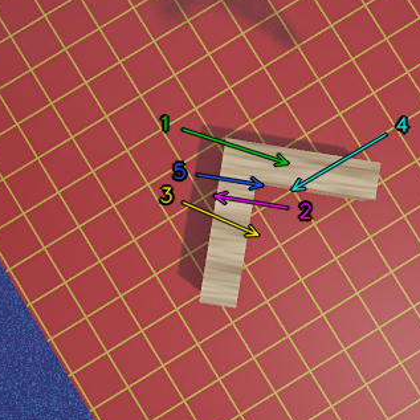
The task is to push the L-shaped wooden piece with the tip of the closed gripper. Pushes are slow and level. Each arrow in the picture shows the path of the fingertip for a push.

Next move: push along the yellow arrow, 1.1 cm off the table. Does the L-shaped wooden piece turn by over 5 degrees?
Yes.
